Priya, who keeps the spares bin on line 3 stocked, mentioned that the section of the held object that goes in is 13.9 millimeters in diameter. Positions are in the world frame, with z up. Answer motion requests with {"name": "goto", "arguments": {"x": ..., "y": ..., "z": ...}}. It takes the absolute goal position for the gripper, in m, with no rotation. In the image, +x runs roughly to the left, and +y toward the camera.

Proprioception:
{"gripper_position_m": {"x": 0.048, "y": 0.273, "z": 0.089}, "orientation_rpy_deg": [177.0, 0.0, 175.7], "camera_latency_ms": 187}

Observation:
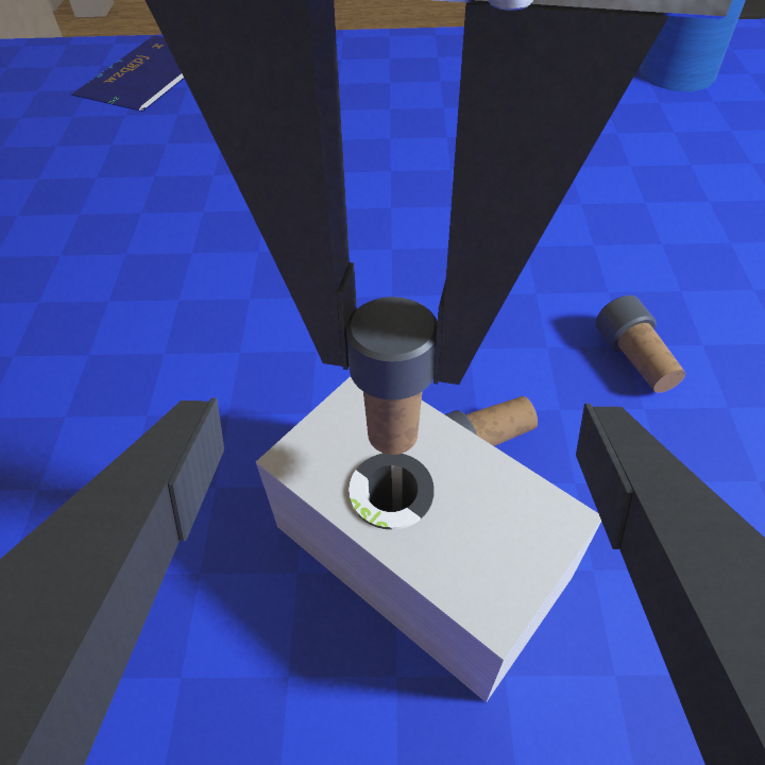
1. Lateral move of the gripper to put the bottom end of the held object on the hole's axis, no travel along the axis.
{"name": "goto", "arguments": {"x": 0.048, "y": 0.277, "z": 0.089}}
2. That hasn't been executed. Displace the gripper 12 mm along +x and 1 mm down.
{"name": "goto", "arguments": {"x": 0.060, "y": 0.273, "z": 0.088}}
